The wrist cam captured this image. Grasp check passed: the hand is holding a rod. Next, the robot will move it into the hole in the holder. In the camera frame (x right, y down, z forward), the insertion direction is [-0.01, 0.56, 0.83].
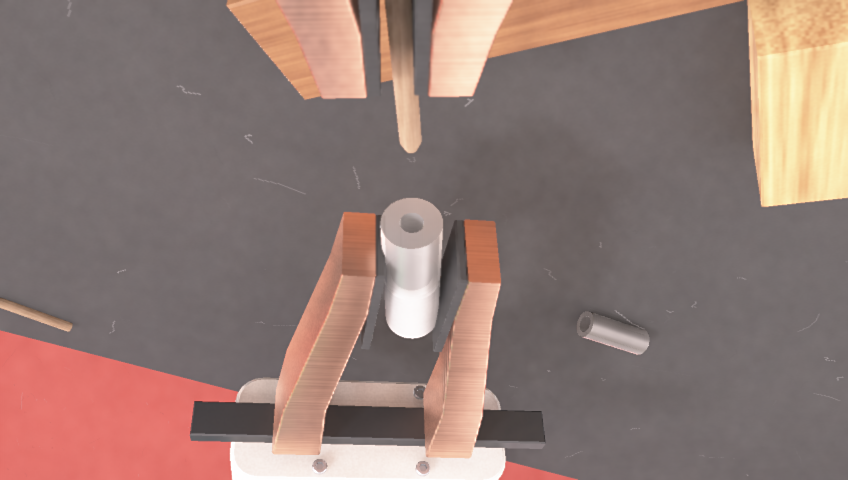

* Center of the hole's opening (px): (411, 222)
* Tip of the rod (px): (411, 148)
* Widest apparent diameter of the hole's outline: 25 px
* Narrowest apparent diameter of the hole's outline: 20 px
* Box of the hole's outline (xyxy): [399, 212, 424, 232]
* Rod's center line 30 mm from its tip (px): (401, 38)
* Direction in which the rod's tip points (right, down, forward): [0.04, 0.51, 0.86]
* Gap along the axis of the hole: 24.1 mm
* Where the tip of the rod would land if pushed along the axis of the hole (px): (411, 219)
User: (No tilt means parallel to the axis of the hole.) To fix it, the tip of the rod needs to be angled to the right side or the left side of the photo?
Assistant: It needs to be angled to the left side.
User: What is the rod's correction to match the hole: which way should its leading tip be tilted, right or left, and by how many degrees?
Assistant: Left, 3 degrees
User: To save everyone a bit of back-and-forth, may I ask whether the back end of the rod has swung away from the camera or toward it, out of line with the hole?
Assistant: Toward
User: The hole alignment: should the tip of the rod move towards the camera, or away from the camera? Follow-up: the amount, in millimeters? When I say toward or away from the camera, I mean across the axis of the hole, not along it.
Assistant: Towards, 0.9 mm
